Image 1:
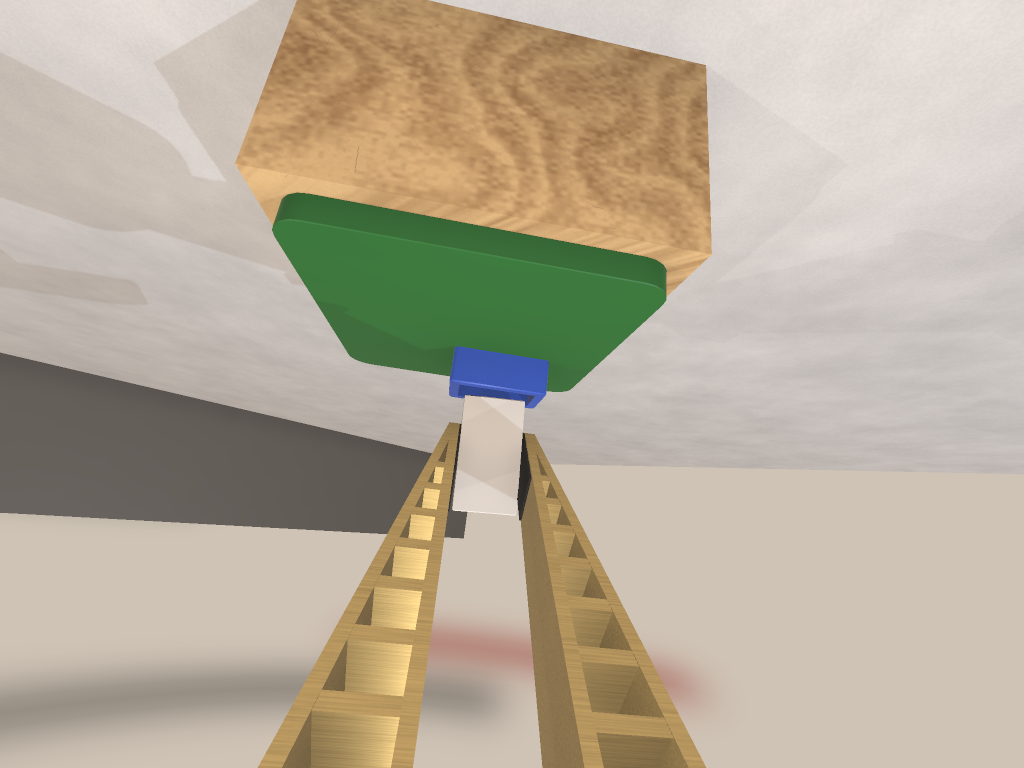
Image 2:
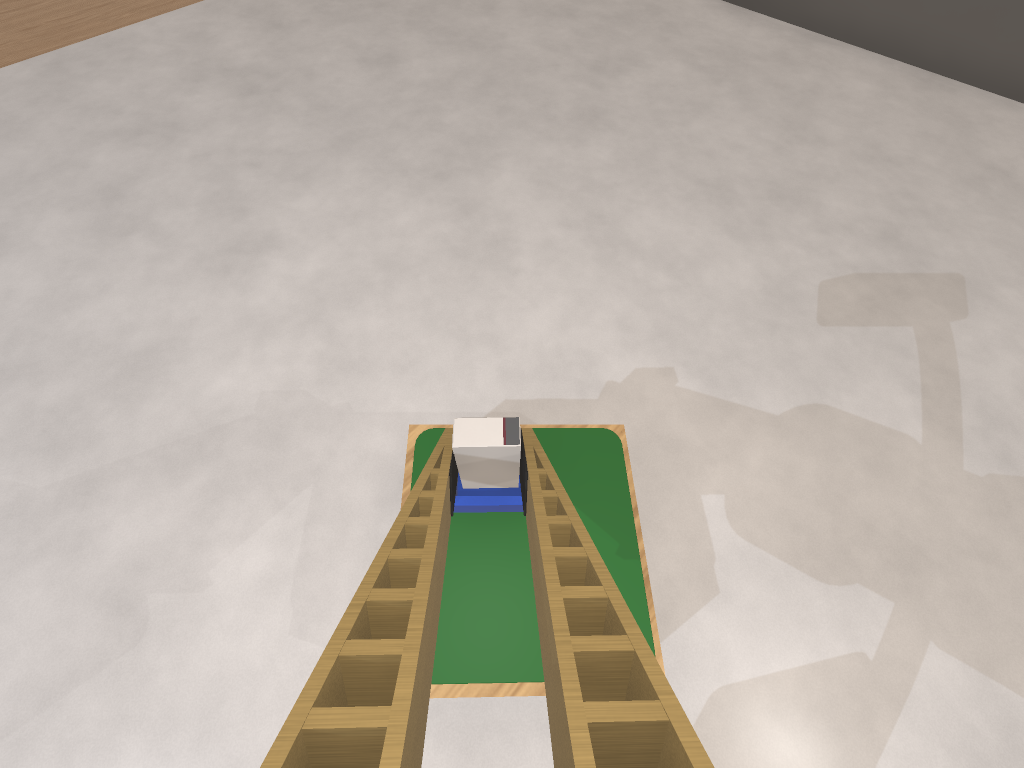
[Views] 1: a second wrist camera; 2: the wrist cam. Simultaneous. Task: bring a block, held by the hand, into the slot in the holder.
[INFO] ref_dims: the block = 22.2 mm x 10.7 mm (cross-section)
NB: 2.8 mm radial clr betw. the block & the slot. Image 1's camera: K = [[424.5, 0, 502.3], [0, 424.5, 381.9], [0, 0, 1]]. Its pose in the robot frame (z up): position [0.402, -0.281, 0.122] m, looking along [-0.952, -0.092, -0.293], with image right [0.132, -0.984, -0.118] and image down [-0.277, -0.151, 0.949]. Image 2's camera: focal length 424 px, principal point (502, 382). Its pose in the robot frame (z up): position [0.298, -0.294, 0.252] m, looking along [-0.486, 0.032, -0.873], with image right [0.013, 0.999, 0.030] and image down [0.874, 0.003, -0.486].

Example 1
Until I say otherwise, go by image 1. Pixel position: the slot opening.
(494, 395)

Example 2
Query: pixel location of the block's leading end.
(493, 400)

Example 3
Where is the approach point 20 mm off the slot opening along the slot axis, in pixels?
(488, 448)

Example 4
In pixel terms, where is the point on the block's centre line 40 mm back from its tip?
(483, 510)

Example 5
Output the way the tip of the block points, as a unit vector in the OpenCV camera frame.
[0.09, -0.97, 0.23]

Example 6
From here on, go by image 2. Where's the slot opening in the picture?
(490, 476)

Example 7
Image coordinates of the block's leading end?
(490, 475)

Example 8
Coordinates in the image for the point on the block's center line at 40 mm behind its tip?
(486, 432)

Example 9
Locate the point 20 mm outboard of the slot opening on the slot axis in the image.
(490, 460)

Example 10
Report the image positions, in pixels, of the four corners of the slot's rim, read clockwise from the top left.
(457, 457), (523, 456), (524, 495), (455, 496)

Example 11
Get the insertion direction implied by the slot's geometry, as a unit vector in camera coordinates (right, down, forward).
[-0.03, 0.49, 0.87]

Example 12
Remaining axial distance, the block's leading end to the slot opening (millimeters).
1.8 mm

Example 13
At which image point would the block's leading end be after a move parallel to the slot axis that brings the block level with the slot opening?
(490, 476)

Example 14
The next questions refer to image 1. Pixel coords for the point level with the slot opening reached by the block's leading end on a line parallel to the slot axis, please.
(494, 395)

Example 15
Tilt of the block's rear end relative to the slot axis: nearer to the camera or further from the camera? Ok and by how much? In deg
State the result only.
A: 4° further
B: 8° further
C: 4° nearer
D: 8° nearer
A

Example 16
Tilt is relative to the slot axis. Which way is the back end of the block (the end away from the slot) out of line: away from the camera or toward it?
Away from the camera

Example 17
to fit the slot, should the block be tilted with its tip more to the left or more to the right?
right

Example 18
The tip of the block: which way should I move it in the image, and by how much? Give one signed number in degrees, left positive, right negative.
-2°
